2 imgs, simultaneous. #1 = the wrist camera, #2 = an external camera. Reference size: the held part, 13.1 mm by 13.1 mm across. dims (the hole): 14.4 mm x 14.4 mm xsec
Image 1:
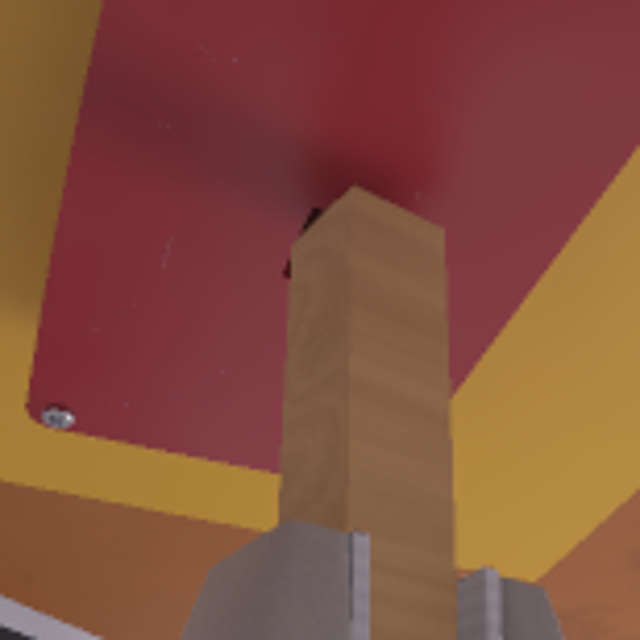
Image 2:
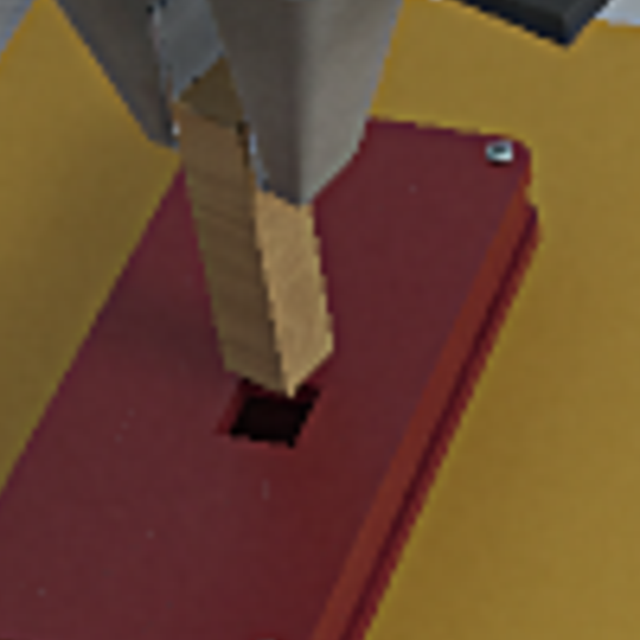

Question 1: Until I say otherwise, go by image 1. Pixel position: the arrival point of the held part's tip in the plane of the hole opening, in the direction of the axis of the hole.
(368, 212)

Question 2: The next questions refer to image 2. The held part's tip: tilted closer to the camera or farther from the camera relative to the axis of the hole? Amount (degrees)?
Farther, 1.7 deg

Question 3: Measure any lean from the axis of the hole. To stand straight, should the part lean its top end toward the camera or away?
away

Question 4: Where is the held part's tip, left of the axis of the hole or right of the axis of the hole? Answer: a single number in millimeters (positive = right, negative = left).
3.8

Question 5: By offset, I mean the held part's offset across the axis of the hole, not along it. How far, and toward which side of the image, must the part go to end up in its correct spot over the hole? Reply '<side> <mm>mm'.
left 3.8mm

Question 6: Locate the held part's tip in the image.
(280, 360)

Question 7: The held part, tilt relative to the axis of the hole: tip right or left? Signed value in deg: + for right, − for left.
-1.7

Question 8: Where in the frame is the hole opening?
(268, 410)

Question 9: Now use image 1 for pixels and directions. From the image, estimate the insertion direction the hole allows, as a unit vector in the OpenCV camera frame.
[0.03, -0.88, 0.47]

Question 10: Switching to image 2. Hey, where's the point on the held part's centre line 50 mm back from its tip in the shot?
(237, 137)

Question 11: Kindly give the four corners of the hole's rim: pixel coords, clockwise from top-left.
(243, 374), (322, 387), (293, 447), (213, 434)

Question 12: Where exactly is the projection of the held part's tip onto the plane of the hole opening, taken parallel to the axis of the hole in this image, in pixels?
(283, 374)

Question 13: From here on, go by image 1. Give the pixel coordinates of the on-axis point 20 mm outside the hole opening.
(341, 384)

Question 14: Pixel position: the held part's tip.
(367, 232)

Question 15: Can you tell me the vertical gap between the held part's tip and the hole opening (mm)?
3.3 mm

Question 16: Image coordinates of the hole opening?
(350, 256)

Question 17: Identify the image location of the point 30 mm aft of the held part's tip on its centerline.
(365, 447)

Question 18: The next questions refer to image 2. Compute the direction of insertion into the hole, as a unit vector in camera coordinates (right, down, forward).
[0.02, 0.60, 0.80]

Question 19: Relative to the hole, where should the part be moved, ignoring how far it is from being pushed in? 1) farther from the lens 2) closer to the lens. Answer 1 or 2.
2

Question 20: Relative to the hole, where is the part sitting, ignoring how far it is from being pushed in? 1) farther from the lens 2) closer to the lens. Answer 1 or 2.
1

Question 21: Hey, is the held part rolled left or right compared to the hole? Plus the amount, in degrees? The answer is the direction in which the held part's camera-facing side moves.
Left, 16.2 deg

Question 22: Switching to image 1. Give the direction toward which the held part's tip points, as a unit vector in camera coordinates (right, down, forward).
[0.00, -0.89, 0.45]

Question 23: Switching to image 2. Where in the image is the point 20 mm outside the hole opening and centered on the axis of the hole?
(247, 324)
